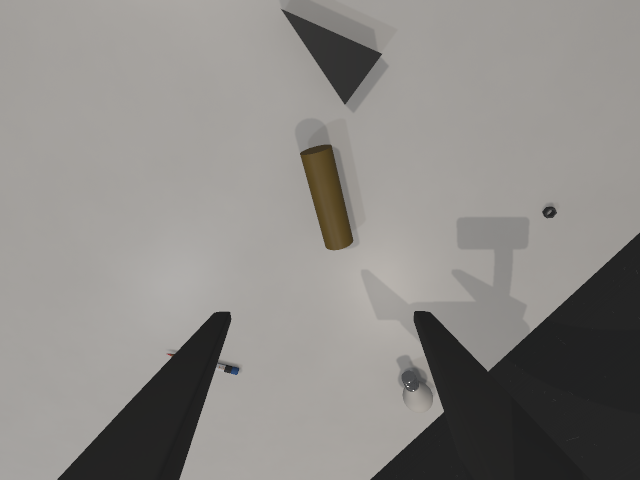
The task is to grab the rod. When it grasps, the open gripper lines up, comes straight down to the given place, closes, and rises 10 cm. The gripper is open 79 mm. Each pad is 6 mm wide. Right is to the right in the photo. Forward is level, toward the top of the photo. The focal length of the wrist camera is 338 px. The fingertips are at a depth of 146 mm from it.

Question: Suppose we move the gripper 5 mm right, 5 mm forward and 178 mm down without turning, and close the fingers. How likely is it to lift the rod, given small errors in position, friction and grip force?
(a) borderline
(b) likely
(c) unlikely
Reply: b
